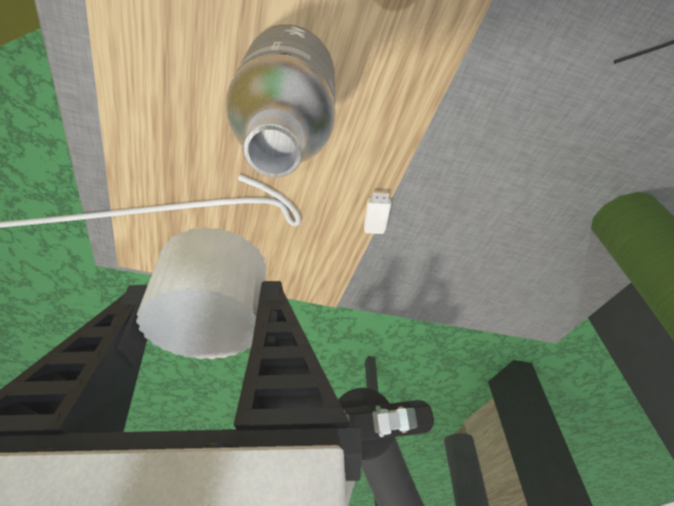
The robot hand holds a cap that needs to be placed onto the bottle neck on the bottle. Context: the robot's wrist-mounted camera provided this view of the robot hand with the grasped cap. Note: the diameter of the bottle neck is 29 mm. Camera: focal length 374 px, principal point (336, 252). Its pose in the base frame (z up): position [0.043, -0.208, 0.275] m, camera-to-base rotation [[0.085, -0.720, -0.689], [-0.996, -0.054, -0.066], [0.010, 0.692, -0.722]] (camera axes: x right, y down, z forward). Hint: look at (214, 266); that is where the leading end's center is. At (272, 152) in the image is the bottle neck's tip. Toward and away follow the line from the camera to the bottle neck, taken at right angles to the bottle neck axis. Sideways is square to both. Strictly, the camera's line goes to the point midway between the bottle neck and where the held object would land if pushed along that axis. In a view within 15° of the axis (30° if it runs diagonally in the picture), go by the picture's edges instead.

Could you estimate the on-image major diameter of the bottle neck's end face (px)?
58 px
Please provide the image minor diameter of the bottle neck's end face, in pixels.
50 px
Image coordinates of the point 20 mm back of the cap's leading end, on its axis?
(204, 313)
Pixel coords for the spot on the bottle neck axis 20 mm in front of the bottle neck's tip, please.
(267, 174)
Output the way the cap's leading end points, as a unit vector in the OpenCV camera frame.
[-0.08, -0.69, 0.72]
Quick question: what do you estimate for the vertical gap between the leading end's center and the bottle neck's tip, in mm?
77 mm
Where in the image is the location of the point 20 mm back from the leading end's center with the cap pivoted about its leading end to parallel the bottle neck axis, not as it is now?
(199, 313)
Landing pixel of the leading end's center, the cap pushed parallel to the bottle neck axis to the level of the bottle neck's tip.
(250, 153)
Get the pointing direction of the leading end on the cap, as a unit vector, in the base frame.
[-0.01, 0.07, -1.00]
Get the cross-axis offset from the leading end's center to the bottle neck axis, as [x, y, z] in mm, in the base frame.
[1.2, -10.9, 0.0]
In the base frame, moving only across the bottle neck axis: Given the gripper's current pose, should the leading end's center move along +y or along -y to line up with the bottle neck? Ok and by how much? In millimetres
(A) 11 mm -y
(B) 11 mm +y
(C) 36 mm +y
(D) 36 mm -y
A
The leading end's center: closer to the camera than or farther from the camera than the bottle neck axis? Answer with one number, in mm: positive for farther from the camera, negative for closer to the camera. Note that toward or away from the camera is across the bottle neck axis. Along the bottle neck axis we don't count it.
4
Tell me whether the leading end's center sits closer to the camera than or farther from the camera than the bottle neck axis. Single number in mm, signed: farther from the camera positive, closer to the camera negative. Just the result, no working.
4
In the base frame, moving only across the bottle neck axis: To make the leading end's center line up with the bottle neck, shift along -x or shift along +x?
+x
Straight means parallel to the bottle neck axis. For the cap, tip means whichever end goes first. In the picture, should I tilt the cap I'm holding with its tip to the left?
No
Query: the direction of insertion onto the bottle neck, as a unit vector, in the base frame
[0.00, 0.00, -1.00]
